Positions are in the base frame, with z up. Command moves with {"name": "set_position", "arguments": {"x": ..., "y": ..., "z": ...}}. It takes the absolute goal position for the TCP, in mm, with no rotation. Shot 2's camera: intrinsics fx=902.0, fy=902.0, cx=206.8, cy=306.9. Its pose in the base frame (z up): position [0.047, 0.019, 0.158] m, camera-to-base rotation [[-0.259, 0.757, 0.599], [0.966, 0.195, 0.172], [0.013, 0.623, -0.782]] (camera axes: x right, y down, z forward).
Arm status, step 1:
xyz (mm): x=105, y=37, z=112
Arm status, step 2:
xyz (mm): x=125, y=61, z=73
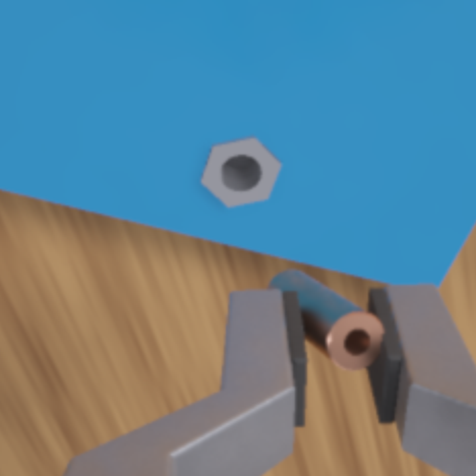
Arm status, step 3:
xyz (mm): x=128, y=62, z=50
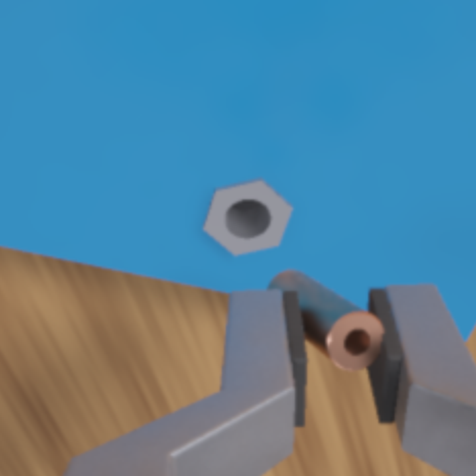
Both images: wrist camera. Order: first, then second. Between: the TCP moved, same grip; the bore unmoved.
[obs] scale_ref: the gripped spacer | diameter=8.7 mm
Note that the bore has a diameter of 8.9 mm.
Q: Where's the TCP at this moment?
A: x=128, y=62, z=50
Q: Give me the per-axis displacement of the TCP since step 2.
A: x=3, y=1, z=-23
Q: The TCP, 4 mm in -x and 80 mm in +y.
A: {"name": "set_position", "arguments": {"x": 124, "y": 142, "z": 50}}
